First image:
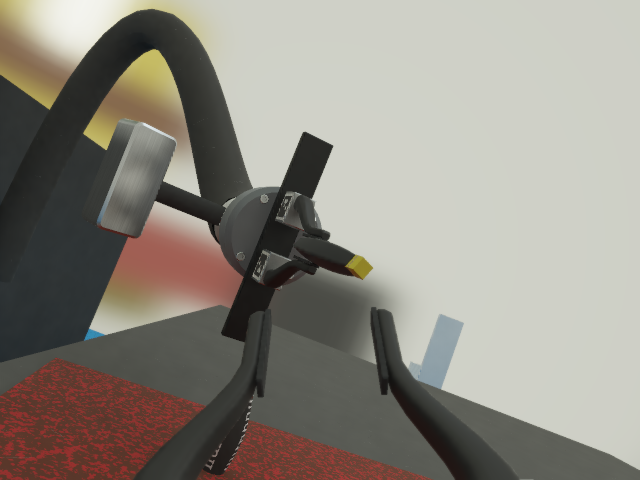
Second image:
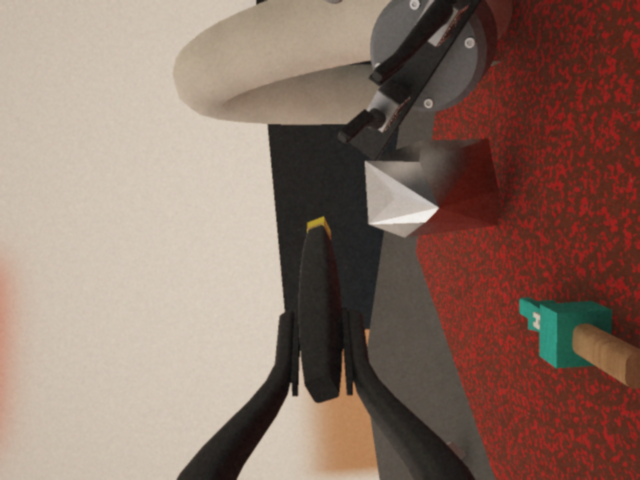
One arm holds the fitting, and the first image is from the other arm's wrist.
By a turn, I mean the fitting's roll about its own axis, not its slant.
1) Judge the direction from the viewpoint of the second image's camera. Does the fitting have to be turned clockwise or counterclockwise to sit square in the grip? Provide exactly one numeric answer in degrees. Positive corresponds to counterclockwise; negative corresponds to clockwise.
-22.2
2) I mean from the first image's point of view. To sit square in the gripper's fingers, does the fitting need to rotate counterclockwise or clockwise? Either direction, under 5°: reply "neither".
Counterclockwise
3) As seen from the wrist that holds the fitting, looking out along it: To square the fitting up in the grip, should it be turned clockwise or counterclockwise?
Clockwise
